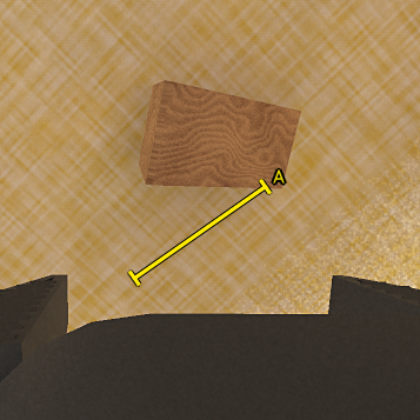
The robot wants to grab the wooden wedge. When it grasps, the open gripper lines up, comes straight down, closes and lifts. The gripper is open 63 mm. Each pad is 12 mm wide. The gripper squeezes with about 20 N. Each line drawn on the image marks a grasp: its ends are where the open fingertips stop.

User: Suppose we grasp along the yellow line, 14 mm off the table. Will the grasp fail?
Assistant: Yes
